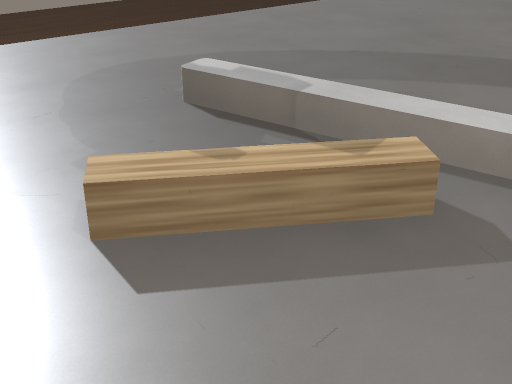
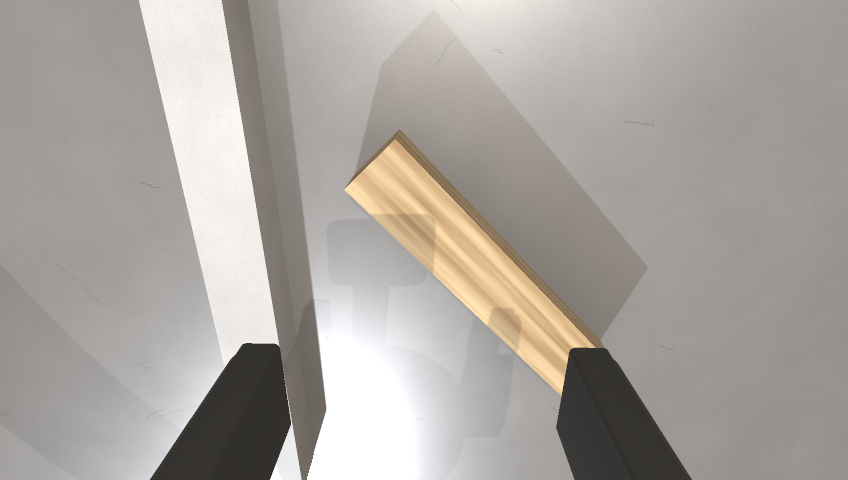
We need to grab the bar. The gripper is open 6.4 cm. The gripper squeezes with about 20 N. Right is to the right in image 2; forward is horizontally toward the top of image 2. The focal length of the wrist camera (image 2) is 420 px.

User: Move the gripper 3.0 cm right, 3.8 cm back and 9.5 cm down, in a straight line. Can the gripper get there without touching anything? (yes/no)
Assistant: no

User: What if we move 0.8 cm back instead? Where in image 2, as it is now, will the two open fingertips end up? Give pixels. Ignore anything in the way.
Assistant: (290, 412) and (557, 416)

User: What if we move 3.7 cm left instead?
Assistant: (126, 385) and (400, 388)

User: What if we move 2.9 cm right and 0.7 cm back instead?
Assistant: (410, 410) and (678, 414)

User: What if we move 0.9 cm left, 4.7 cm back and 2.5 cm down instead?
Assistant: (302, 445) and (495, 448)

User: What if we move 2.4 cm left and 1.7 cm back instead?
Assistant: (197, 439) and (454, 442)
